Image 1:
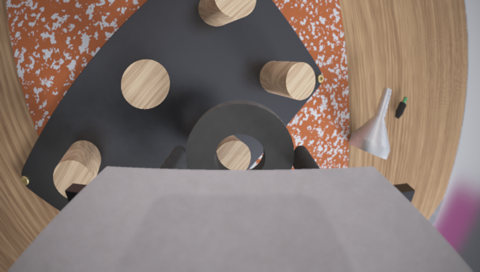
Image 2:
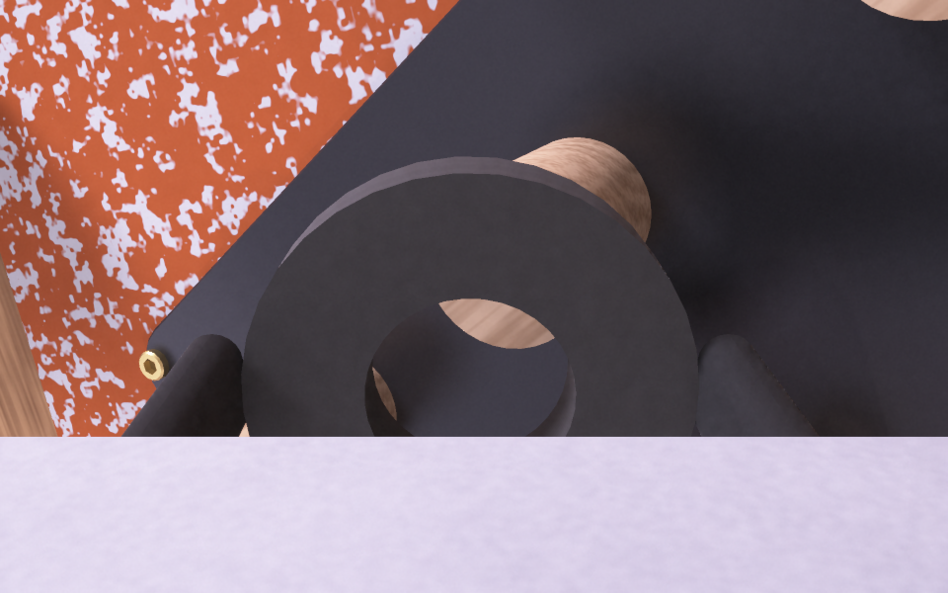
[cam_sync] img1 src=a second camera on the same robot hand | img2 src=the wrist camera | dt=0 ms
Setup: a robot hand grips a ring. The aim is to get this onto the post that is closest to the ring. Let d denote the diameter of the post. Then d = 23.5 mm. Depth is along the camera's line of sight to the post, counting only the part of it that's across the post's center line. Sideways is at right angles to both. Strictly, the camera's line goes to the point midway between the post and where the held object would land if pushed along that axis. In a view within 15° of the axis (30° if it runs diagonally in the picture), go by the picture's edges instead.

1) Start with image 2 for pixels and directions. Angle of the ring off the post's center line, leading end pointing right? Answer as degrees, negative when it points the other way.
-24
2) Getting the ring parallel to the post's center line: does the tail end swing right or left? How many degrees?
Left, 24°
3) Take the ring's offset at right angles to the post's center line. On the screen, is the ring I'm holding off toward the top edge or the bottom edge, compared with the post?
bottom
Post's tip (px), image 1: (232,160)
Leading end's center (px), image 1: (240,150)
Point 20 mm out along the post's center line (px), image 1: (247,175)
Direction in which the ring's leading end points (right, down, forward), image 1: [0.00, -0.32, 0.95]
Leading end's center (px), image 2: (470,365)
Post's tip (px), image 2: (503,264)
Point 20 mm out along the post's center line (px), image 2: (436,312)
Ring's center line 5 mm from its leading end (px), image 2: (470,381)
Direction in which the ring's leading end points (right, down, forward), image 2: [0.00, -0.32, 0.95]
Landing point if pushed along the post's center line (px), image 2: (503,336)
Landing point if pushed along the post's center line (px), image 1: (232,143)
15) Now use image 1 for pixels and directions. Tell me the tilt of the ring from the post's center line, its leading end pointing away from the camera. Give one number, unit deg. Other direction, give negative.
17
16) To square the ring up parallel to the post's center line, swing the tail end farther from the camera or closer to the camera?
Farther
